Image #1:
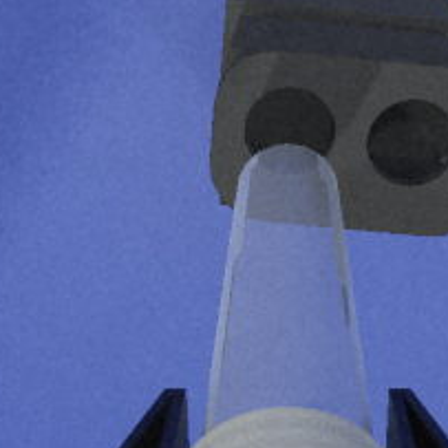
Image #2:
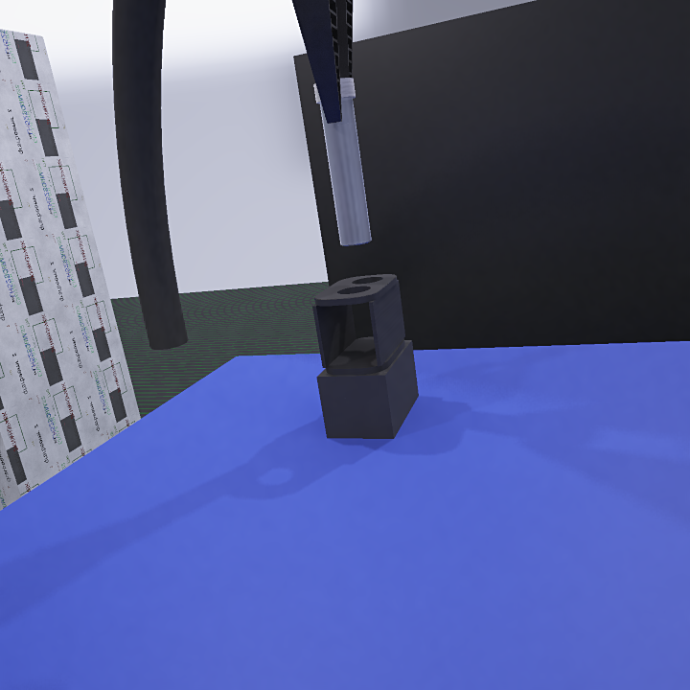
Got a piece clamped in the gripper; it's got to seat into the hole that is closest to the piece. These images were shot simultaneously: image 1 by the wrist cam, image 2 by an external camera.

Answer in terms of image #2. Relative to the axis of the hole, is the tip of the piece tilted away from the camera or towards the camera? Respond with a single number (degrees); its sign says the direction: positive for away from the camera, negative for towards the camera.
0
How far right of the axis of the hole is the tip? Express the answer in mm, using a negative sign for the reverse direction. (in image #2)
-4.9
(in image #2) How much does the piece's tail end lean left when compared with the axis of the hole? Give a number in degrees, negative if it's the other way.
0
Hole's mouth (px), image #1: [289, 131]
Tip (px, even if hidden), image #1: [287, 189]
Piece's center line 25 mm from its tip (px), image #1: [287, 231]
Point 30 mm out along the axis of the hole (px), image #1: [290, 169]
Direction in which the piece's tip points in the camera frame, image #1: [0.00, -0.37, 0.93]
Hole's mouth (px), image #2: [367, 280]
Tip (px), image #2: [356, 243]
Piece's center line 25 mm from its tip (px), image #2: [351, 212]
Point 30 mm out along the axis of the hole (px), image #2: [362, 244]
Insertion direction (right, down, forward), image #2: [0.14, 0.95, 0.27]
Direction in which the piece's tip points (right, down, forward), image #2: [0.14, 0.95, 0.27]
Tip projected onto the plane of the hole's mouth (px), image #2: [361, 280]
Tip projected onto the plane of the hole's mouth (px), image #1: [287, 148]
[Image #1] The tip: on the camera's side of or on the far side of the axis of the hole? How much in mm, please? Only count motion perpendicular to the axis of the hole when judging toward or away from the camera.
5.2 mm to the far side
